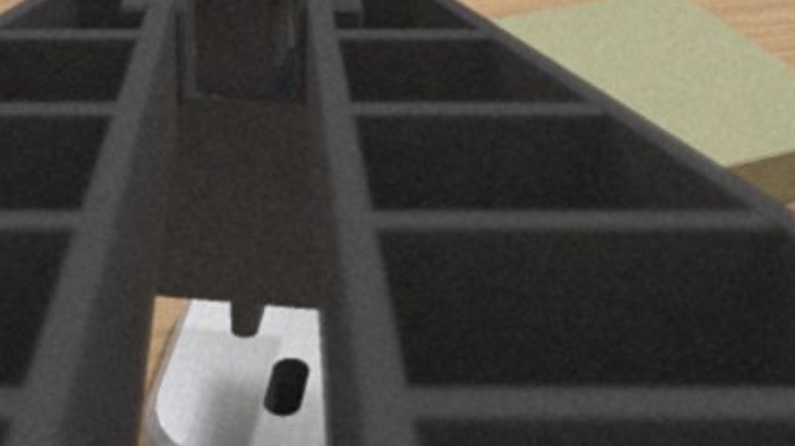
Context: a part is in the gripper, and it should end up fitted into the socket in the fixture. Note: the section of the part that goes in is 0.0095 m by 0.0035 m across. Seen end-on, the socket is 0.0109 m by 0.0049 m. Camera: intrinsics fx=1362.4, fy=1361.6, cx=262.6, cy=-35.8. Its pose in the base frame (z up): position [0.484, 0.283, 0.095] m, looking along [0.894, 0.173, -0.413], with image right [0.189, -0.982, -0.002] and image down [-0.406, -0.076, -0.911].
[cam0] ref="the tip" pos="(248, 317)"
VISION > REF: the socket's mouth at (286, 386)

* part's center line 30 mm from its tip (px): (248, 93)
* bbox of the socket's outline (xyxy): [263, 357, 309, 416]
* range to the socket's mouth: 18.0 cm
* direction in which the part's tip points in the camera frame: [0.00, 0.95, 0.30]
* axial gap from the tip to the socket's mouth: 10.1 mm
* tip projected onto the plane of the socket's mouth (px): (249, 381)
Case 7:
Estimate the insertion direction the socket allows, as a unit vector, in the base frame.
[0.00, 0.00, -1.00]
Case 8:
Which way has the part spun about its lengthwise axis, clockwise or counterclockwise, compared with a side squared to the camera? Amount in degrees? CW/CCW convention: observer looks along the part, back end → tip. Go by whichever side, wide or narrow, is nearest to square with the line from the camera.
clockwise, 10°
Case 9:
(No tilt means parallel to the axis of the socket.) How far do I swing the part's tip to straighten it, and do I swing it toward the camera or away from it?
7°, away from the camera
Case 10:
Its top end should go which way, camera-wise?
Toward the camera.
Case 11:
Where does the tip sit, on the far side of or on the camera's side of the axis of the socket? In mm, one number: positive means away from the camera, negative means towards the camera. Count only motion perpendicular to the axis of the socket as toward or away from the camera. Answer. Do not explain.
0.9
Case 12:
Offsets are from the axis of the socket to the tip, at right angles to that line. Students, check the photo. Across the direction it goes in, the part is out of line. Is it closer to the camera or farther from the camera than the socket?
Farther
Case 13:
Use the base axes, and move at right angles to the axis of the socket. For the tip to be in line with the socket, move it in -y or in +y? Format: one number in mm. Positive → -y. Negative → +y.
4.8
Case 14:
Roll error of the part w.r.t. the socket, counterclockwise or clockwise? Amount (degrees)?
counterclockwise, 2°
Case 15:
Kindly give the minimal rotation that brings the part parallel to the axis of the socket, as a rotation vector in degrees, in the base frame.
[1, -7, 0]
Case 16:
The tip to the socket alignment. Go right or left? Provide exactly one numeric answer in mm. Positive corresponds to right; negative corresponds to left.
4.7
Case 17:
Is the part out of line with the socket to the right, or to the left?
left
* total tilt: 7°
